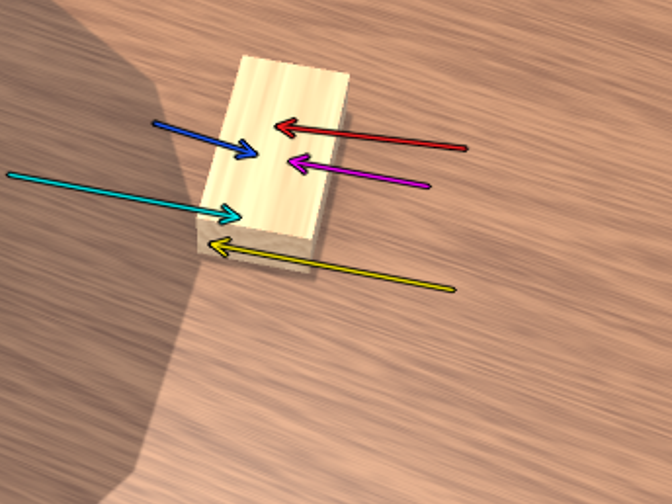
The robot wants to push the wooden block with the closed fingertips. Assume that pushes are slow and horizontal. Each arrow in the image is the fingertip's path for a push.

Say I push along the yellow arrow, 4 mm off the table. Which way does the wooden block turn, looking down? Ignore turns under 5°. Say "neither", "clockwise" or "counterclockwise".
clockwise
